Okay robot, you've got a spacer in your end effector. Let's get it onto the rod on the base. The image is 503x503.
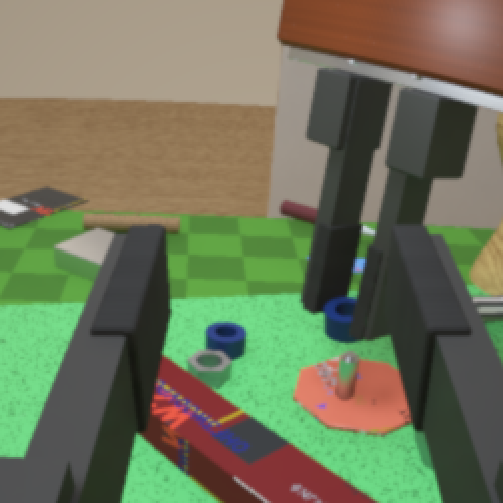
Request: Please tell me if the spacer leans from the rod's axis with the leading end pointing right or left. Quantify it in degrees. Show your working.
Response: Leading end at (346, 330)
10 mm back along its center line: (347, 312)
If it were straight, that would be at (349, 311)
The difference has a component of 2.2 px left
At about 2.18 px/mm, that's 2.2 / 2.18 = 1.0 mm
Its rear end leans asin(1.0 / 10) = 6° that way, so its leading end points right
=> 6 degrees right

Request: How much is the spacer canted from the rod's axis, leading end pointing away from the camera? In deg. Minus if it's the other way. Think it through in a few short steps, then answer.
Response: Leading end at (346, 330)
10 mm back along its center line: (347, 312)
If it were straight, that would be at (349, 311)
The difference has a component of 1.1 px closer to the camera
At about 0.99 px/mm, that's 1.1 / 0.99 = 1.1 mm
Its rear end leans asin(1.1 / 10) = 6° that way, so its leading end points farther from the camera
=> 6
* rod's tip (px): (350, 353)
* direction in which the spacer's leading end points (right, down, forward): [0.04, 0.87, 0.49]
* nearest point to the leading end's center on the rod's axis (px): (353, 334)
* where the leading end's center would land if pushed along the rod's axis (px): (344, 349)
